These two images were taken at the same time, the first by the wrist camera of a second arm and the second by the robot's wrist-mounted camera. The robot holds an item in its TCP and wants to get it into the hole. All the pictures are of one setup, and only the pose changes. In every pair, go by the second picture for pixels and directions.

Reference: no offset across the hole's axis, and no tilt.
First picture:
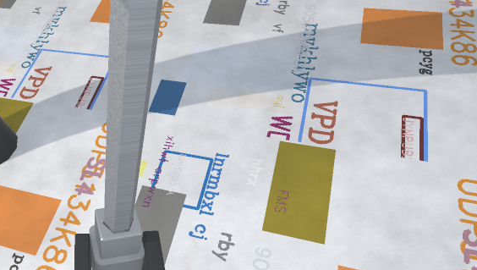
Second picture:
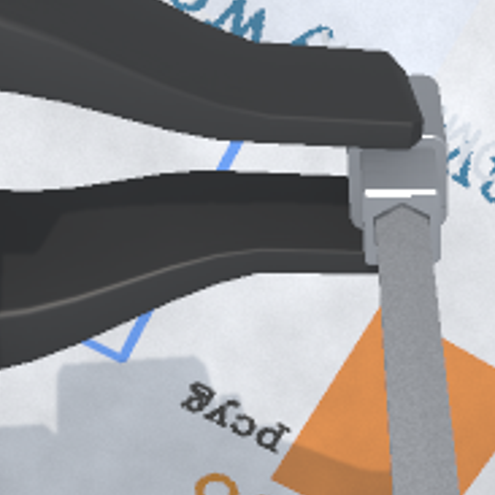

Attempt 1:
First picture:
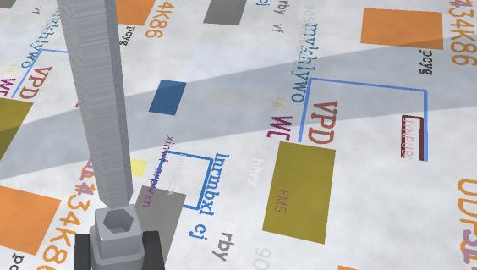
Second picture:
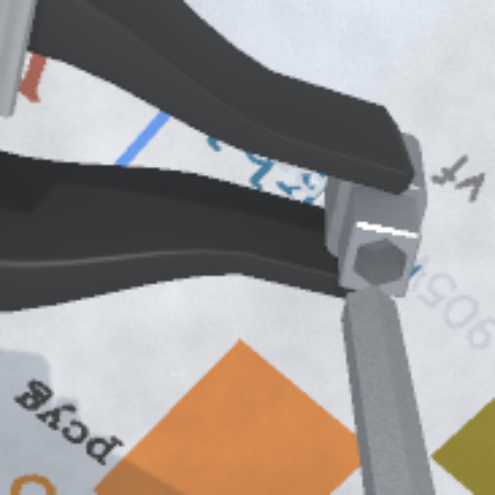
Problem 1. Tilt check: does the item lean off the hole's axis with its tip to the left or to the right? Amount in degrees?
left, 3°
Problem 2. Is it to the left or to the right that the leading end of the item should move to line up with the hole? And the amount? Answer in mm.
right, 1.9 mm
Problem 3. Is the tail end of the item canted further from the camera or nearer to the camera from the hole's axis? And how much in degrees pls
nearer, 7°
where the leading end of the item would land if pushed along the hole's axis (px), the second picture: (364, 249)

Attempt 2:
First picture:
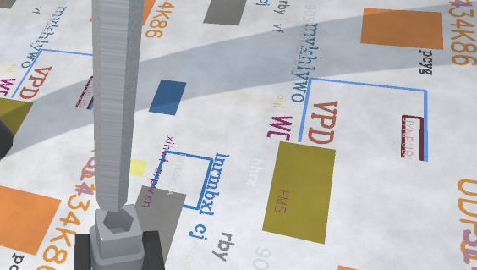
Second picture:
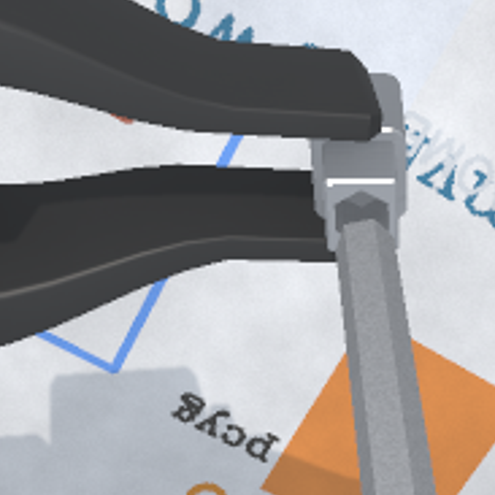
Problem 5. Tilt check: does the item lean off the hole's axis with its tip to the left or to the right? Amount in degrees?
left, 3°
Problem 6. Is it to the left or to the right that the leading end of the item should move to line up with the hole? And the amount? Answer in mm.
left, 0.1 mm
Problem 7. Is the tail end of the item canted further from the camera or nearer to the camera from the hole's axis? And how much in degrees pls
0°
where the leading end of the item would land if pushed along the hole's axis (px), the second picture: (362, 203)

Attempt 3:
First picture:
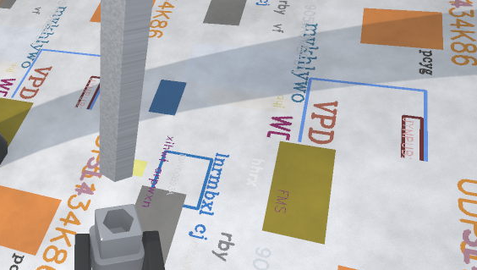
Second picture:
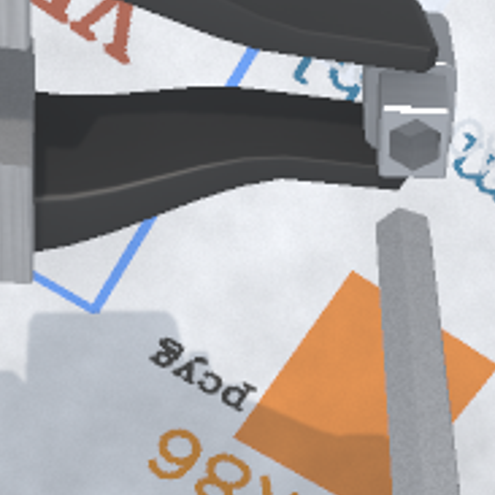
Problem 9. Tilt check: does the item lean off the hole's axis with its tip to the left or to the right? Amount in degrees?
0°
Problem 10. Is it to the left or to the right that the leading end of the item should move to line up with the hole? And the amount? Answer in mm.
right, 2.4 mm
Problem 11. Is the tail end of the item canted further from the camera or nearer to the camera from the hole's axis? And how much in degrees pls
0°
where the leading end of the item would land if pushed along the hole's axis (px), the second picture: (394, 130)
